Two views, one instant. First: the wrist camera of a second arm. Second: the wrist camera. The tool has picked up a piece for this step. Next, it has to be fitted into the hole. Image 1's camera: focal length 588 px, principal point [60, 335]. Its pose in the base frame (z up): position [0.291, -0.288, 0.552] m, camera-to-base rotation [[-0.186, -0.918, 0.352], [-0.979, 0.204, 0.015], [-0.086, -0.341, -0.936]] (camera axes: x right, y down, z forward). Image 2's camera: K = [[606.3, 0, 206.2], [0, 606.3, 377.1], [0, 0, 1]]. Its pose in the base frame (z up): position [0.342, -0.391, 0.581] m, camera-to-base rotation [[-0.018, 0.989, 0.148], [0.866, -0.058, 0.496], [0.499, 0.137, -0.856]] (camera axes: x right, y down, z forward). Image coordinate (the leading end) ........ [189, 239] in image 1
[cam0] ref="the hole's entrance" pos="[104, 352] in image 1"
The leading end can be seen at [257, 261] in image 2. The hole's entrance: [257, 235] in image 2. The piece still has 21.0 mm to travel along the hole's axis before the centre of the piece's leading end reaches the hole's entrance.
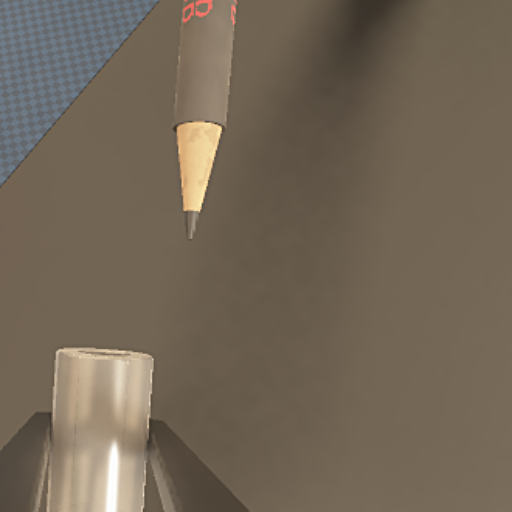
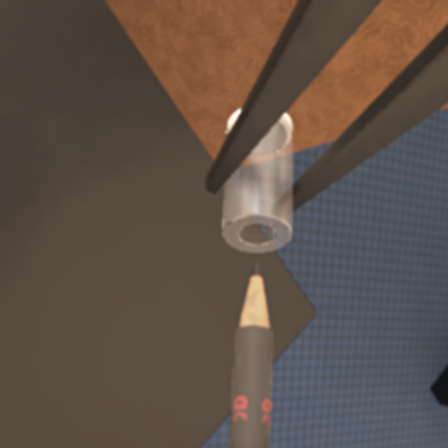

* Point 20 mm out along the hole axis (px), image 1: [110, 250]
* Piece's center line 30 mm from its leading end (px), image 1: [205, 51]
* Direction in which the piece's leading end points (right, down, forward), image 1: [-0.07, 1.00, 0.05]
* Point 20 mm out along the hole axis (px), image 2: [255, 301]
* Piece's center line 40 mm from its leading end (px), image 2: [249, 431]
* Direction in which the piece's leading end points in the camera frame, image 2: [0.06, -0.94, 0.33]
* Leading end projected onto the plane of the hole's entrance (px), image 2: [258, 184]
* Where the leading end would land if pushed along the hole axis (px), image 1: [180, 366]

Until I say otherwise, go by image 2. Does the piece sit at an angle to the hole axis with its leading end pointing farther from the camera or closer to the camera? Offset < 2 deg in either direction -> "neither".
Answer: neither

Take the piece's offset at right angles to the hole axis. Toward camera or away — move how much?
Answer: 21.9 mm away from the camera.

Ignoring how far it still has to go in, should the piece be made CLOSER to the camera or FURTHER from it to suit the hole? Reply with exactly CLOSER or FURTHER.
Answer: FURTHER
